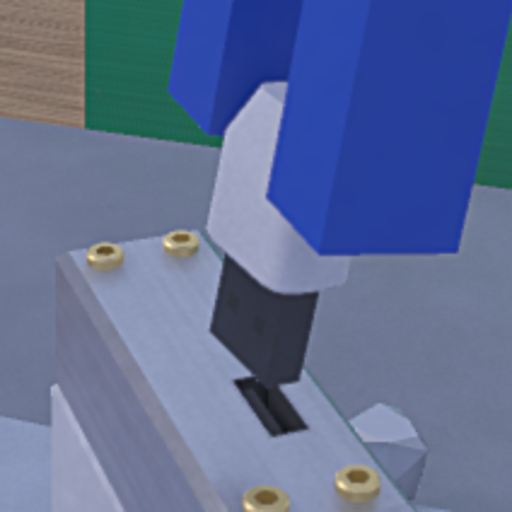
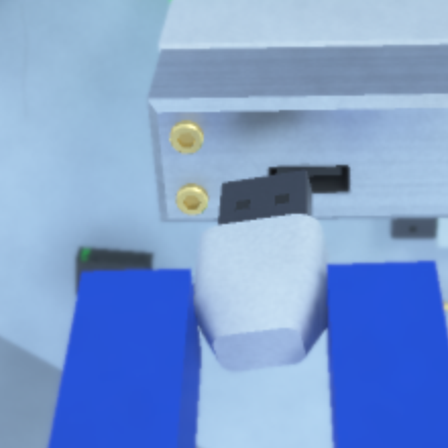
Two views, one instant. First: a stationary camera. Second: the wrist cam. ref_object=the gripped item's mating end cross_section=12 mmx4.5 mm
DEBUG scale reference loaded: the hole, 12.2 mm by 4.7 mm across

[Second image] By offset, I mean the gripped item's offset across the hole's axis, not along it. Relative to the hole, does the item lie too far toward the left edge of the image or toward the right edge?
It lies too far toward the left edge.

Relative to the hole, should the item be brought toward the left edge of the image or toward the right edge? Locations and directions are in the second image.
It should be brought toward the right edge.

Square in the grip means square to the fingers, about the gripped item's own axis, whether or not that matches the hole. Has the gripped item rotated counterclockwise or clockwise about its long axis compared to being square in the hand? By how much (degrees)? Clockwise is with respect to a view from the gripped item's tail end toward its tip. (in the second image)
10.1° counterclockwise

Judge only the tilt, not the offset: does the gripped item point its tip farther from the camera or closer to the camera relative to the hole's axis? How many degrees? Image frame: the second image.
9.5° closer

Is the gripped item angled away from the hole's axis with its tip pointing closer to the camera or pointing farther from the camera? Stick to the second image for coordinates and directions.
closer

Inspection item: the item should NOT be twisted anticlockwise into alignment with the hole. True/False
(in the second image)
True

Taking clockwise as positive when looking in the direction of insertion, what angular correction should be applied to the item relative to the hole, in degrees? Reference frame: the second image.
10.3°

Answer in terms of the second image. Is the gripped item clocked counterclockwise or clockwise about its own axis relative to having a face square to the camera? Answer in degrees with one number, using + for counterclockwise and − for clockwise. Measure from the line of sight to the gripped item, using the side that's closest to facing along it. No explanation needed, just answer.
14.6

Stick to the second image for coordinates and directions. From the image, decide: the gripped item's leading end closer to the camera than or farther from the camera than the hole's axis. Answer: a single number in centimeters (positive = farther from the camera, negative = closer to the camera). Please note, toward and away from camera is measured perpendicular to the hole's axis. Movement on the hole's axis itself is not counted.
-0.5

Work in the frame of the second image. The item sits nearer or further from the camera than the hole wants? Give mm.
Nearer, 5 mm.
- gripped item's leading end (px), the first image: (253,357)
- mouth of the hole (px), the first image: (270,404)
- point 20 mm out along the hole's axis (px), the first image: (275,247)
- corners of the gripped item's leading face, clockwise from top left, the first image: (207,332), (241,327), (300,383), (265,389)
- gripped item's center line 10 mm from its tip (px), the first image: (270,274)
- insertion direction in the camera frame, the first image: [-0.04, 0.94, 0.33]
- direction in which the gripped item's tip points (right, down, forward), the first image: [-0.20, 0.94, 0.27]
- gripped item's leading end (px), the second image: (267,187)
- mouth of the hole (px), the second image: (309,179)
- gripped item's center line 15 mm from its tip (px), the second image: (263,262)
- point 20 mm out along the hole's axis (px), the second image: (311,253)
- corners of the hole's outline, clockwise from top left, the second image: (267,166), (350,165), (349,192), (268,193)
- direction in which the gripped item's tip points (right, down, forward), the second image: [0.00, -0.68, 0.73]
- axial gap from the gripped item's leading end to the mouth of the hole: 1.1 cm
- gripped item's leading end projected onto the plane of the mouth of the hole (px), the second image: (268,152)
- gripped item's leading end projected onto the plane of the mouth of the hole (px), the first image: (250,441)

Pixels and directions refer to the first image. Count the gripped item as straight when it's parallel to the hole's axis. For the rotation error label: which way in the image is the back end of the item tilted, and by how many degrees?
Right, 9.1°

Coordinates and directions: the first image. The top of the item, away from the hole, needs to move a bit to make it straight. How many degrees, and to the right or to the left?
9.1° to the left
